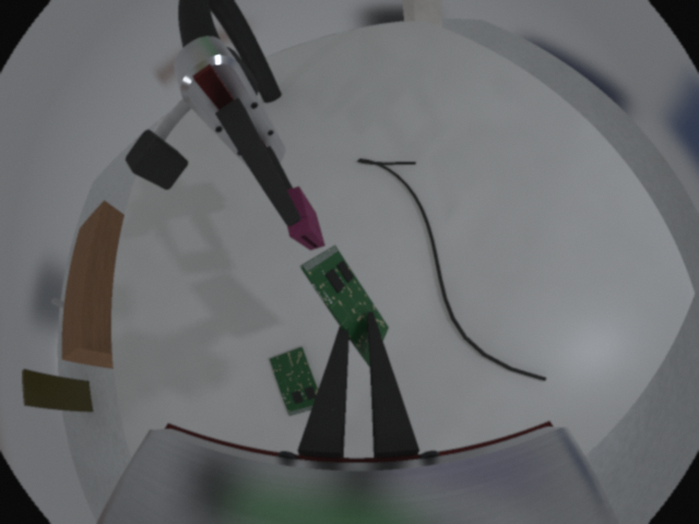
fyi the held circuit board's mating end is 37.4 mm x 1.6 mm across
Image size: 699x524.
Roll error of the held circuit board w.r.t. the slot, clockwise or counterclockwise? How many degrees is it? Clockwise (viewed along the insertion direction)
27° counterclockwise
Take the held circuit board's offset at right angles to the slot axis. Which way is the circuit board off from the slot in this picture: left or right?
right
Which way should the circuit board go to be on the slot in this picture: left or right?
left
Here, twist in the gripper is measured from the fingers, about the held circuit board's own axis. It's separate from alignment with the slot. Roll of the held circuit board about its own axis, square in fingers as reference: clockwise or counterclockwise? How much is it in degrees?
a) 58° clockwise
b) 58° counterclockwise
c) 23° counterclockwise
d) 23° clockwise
c
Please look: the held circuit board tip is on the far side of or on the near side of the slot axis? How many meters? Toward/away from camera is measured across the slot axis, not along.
Hard to tell from this view: probably between 0.0160 m to the near side and 0.0040 m to the near side. I'd look again from closer, or from another side.
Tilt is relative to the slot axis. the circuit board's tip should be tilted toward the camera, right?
no
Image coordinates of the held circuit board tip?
(319, 254)
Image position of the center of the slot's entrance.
(310, 242)
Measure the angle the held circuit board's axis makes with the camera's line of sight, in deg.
89
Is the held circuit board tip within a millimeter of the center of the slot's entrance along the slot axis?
No
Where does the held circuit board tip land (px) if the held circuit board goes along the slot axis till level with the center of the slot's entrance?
(315, 238)
